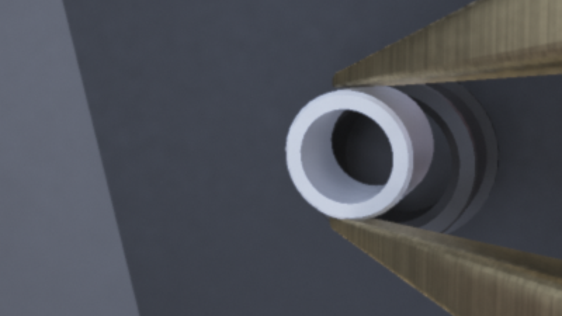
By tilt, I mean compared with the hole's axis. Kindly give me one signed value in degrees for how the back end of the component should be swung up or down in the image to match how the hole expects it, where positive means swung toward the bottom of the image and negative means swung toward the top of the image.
-4°
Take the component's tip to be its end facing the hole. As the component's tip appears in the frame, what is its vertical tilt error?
Tip tilted up
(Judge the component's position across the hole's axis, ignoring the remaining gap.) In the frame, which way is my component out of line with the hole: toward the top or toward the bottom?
top
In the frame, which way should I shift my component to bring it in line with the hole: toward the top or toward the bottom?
bottom
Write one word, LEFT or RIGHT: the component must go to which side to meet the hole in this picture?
RIGHT
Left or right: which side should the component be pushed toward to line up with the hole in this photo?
right
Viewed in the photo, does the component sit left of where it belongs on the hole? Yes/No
Yes
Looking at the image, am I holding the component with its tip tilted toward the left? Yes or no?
No
